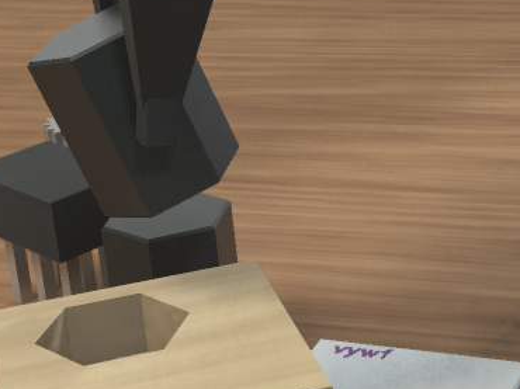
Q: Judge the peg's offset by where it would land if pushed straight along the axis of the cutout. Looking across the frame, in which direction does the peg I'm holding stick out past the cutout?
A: To the right.
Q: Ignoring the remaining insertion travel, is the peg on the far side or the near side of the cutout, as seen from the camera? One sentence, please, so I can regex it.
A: It is on the far side.
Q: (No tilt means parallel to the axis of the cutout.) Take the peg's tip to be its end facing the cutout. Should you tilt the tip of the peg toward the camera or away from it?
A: away
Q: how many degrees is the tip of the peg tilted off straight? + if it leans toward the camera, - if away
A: +3°
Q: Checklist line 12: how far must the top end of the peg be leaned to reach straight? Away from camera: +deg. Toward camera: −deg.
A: -3°
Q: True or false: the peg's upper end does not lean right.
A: true
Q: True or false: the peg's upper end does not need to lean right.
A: false
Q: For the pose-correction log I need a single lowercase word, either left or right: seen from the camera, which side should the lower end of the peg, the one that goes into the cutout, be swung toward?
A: left
